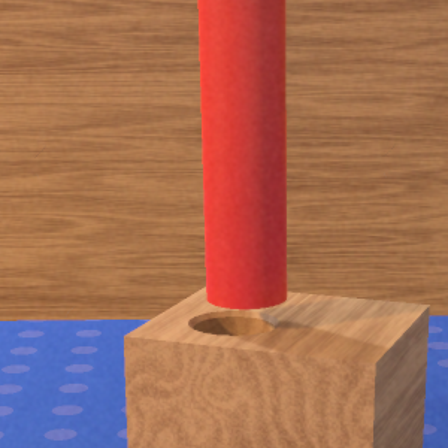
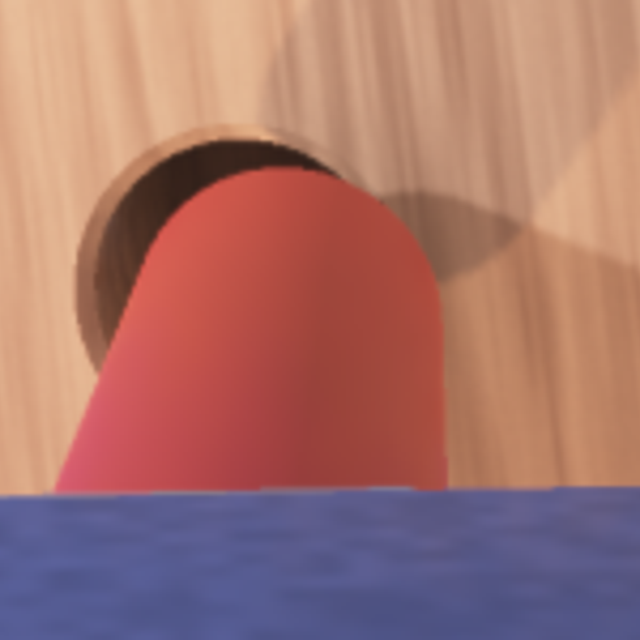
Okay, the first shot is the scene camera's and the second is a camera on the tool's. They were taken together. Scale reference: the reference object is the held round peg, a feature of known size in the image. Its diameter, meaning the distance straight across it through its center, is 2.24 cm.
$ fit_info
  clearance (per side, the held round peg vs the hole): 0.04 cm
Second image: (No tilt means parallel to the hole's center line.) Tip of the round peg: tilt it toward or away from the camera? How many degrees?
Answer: Away, 2°
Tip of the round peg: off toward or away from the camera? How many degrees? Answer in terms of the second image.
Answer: Toward, 2°
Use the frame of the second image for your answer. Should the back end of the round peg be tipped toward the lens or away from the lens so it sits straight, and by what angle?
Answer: Toward the lens, 2°
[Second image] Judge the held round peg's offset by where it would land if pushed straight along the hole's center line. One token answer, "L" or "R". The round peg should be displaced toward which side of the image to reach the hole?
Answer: L
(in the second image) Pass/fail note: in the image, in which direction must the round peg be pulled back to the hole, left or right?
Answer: Left
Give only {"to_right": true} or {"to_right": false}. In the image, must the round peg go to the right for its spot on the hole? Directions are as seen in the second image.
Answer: {"to_right": false}
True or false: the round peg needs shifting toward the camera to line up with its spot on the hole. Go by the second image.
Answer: False
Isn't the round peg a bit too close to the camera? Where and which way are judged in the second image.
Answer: Yes
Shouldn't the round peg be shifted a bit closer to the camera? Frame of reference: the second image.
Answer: No
